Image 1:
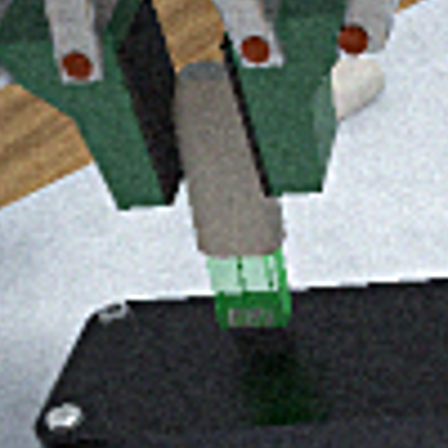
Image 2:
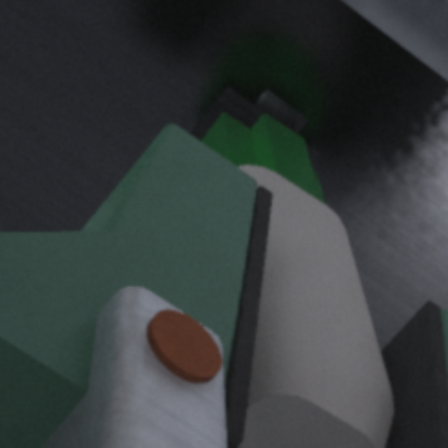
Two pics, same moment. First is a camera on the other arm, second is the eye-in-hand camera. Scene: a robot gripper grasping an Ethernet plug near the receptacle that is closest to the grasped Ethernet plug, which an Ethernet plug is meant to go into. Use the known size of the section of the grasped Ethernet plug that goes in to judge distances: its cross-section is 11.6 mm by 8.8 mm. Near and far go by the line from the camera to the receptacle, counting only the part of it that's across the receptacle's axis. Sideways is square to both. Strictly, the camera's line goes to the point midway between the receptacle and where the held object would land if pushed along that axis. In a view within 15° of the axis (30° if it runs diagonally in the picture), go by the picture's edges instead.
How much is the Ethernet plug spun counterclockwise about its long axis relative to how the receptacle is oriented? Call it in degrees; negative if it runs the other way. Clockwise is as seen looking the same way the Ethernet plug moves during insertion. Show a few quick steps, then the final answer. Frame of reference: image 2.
Across its tip, its midline runs from [203, 136] to [297, 197]
Matched to the receptacle, that would run from [204, 135] to [296, 198]
So it's rolled about 1° counterclockwise
=> 1
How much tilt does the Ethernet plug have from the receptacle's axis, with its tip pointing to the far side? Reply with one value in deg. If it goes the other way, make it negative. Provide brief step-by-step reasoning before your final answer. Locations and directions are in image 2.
If it were straight, the Ethernet plug would be seen about 25° from end-on
It's seen about 25° from end-on
Its rear end leans 25 - 25 = 0°
=> 0
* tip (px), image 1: [256, 319]
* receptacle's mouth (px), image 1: [263, 342]
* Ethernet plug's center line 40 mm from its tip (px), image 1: [218, 108]
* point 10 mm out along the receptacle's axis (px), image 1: [249, 295]
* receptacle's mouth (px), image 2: [253, 145]
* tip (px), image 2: [250, 167]
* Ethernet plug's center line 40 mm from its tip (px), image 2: [286, 404]
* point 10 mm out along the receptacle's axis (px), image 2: [250, 187]
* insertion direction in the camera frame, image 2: [-0.04, -0.27, 0.96]
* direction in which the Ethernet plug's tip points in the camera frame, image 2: [-0.14, -0.26, 0.96]
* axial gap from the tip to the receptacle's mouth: 5.0 mm
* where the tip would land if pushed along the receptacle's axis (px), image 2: [252, 146]
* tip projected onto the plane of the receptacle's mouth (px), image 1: [262, 343]
